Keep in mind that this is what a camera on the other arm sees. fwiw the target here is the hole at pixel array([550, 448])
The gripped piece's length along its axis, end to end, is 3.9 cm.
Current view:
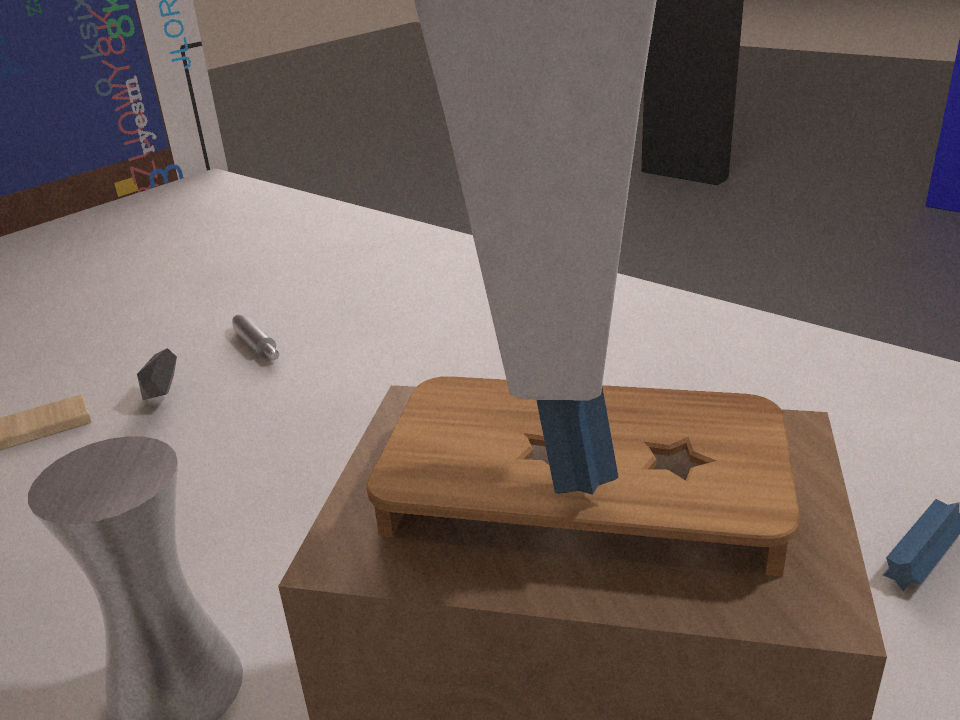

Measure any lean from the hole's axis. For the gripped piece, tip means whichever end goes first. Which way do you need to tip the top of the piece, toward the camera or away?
toward

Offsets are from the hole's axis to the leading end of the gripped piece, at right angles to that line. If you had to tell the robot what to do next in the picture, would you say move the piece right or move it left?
I'd say move it left.

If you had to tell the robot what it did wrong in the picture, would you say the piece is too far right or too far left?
I'd say it's too far right.

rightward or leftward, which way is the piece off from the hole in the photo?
rightward

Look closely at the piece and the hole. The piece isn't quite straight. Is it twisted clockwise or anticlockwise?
anticlockwise

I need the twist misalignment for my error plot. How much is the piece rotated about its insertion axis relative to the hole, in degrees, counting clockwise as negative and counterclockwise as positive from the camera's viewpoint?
3°

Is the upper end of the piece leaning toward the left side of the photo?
Yes

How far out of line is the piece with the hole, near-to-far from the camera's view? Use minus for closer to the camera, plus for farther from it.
-16 mm
